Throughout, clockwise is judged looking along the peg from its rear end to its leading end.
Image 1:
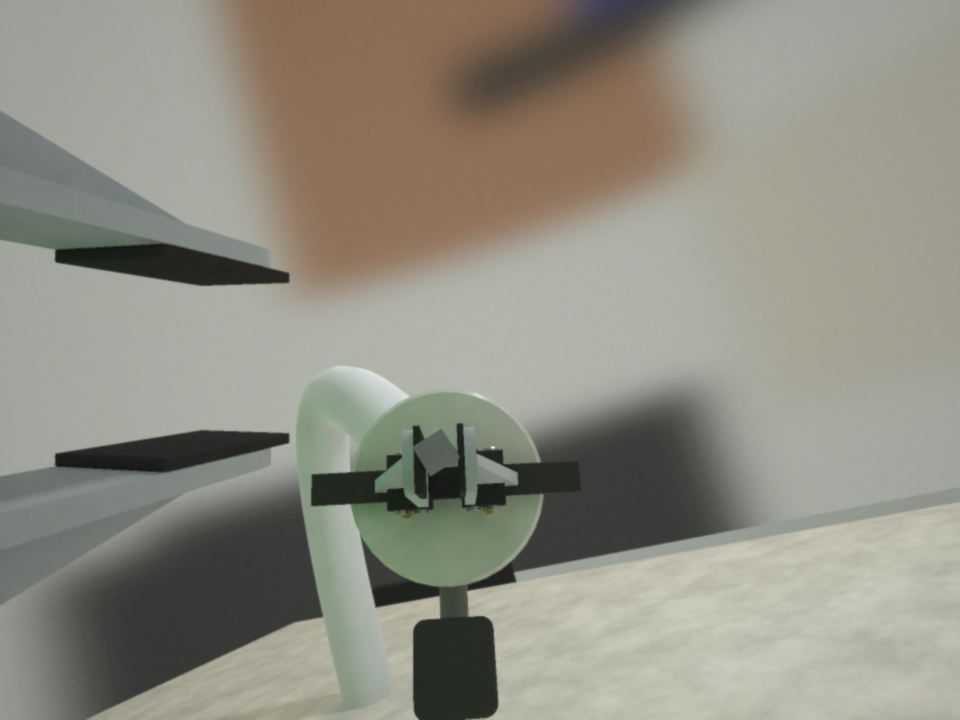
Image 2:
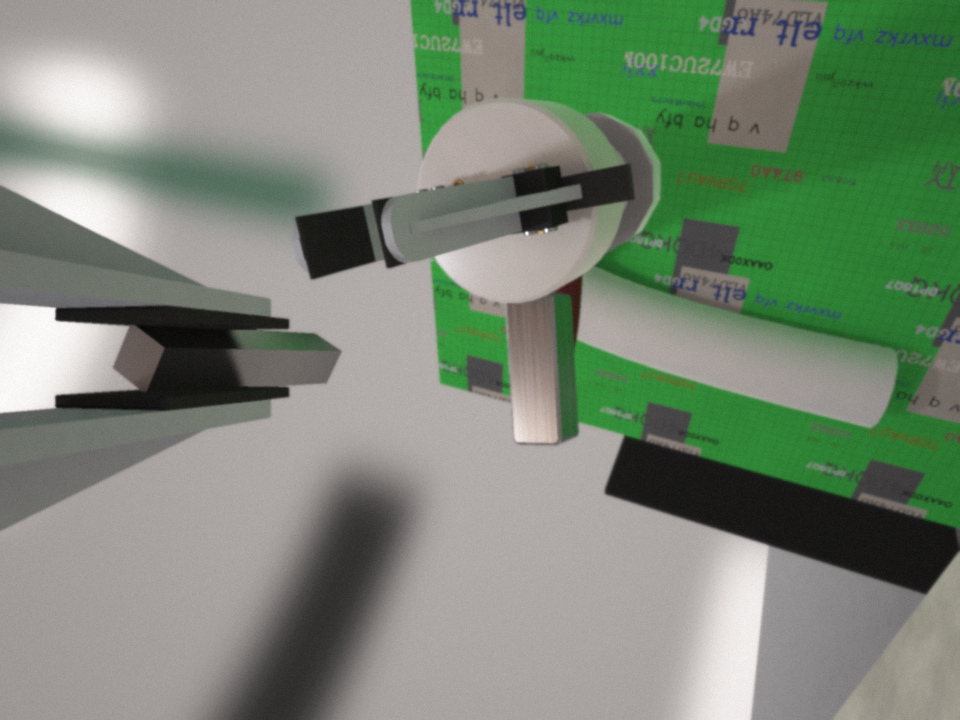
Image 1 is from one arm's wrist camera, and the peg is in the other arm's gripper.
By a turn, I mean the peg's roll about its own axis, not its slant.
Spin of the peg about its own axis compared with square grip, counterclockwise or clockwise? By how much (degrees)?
Clockwise, 29°
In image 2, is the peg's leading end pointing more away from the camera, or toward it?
Away
